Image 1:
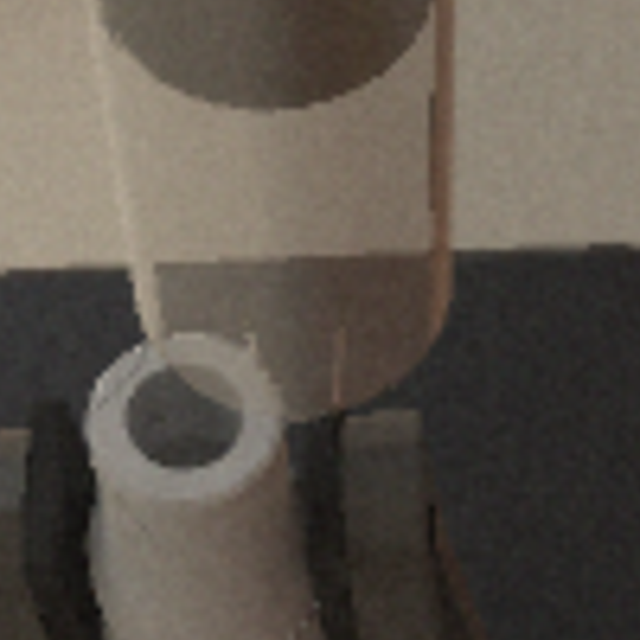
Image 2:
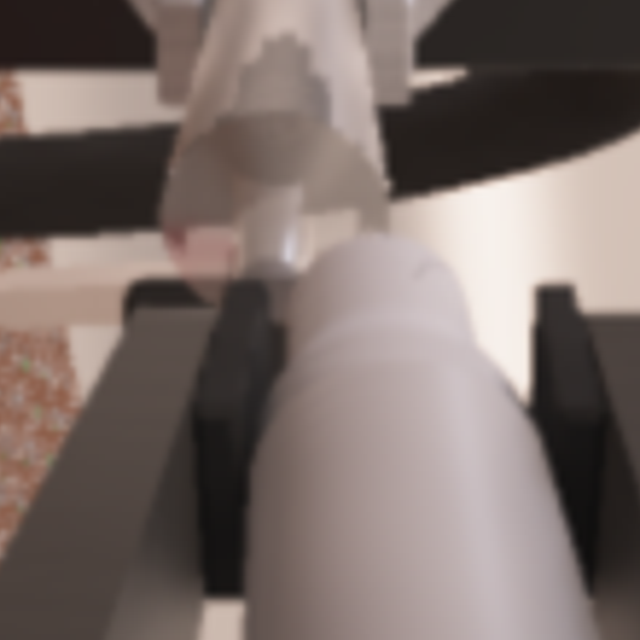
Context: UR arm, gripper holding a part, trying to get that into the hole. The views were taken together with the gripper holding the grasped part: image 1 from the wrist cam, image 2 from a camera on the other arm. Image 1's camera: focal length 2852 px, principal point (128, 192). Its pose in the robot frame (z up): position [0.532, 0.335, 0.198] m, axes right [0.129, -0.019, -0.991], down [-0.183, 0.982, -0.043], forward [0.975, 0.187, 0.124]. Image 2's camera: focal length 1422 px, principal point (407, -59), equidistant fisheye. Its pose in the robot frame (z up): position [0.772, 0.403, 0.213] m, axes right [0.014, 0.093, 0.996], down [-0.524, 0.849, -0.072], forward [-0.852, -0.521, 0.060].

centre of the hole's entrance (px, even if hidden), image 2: (378, 313)
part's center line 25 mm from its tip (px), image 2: (278, 159)
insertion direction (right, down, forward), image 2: [0.07, 0.19, -0.98]
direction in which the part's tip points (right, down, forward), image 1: [0.09, 0.53, 0.84]
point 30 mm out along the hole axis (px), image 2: (360, 154)
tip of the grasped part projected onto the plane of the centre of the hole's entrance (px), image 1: (302, 408)
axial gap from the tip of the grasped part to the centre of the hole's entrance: 3 mm

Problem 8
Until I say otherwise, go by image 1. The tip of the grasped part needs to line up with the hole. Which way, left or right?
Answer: left

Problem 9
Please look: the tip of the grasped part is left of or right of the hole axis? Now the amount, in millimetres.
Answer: 7 mm right
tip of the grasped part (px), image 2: (271, 290)
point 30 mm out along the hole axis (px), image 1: (140, 122)
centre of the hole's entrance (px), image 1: (184, 416)
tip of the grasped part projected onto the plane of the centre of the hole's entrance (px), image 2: (270, 308)
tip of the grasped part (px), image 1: (300, 385)

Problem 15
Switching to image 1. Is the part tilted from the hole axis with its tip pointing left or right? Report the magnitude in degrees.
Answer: 0 deg
